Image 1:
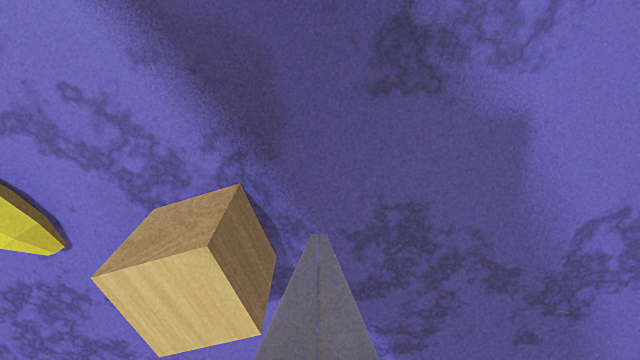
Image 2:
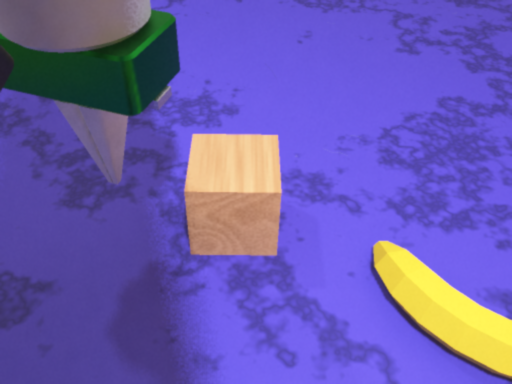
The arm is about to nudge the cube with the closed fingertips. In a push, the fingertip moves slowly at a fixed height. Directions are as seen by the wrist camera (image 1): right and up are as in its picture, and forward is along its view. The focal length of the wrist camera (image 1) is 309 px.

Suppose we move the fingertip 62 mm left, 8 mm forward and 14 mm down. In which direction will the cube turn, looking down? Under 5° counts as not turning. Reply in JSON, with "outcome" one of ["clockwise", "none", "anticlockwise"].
{"outcome": "anticlockwise"}

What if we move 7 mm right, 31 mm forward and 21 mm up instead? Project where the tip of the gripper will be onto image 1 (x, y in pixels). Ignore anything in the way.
(332, 187)

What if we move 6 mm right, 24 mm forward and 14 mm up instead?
(329, 200)

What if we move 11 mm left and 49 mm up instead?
(293, 125)

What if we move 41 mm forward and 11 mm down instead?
(319, 243)

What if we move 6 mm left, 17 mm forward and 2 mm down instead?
(307, 235)

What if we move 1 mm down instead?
(318, 238)

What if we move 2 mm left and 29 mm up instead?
(313, 172)
